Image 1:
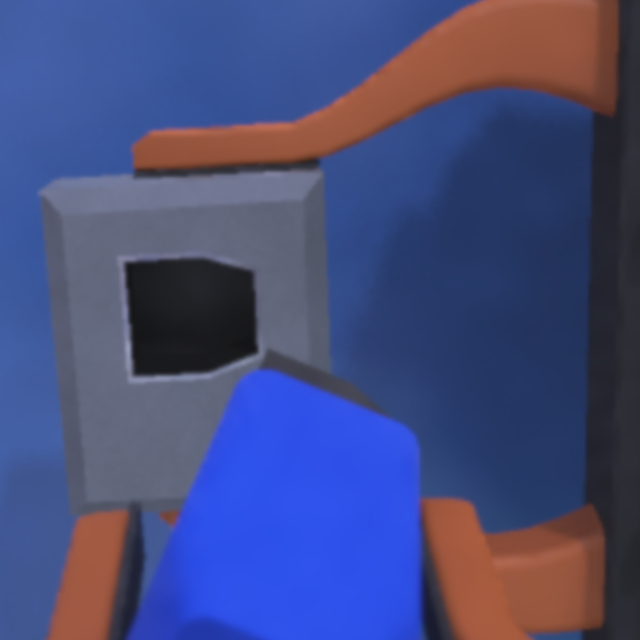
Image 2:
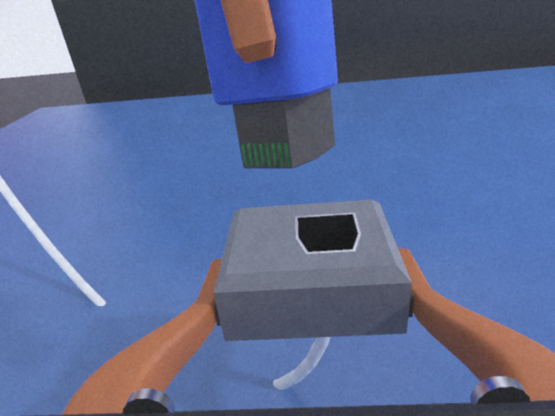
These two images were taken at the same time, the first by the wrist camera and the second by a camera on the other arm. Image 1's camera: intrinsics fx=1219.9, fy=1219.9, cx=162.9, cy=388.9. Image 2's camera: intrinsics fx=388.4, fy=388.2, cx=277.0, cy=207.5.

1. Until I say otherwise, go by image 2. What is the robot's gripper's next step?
Swing the gripped workpiece's rear end 3.0 degrees to the right and 8.7 degrees nearer to the camera, pivoting on its leading end. Roll it 24.7 degrees anticlockwise, as seen from its rear end. Move the gripped workpiece 6.9 mm to the right and 11.0 mm further from the camera. Then push it straight in.
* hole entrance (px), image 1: (192, 316)
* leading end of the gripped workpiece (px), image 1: (310, 435)
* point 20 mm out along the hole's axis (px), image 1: (187, 359)
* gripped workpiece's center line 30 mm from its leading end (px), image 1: (276, 586)
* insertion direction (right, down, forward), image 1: [0.04, -0.26, 0.96]
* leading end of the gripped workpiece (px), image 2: (286, 157)
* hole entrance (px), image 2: (327, 232)
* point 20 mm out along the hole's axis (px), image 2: (324, 146)
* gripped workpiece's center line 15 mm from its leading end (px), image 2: (273, 62)
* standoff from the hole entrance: 22.9 mm
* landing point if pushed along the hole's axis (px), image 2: (296, 265)
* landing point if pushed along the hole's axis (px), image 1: (295, 373)
